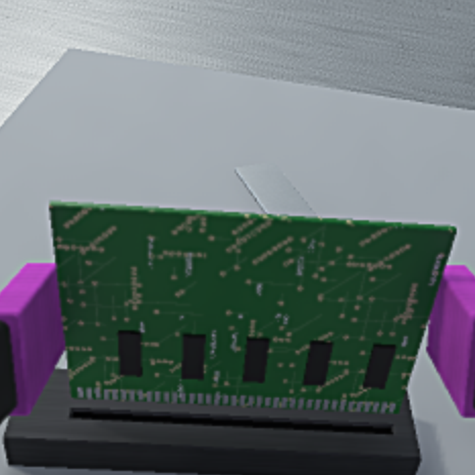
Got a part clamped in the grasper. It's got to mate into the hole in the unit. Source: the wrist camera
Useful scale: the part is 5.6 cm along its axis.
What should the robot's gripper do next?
It's lined up and straight, so push it straight in.
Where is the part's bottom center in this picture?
(236, 403)
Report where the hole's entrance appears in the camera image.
(234, 421)
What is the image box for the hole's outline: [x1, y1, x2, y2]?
[76, 409, 389, 432]
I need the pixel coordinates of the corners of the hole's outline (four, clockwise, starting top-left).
(78, 409), (388, 425), (389, 432), (76, 416)
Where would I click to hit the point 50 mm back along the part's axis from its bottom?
(253, 239)
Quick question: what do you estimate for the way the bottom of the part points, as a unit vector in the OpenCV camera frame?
[-0.08, 0.76, 0.65]
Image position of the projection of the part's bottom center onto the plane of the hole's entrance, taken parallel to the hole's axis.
(234, 421)
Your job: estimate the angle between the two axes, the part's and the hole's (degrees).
0°
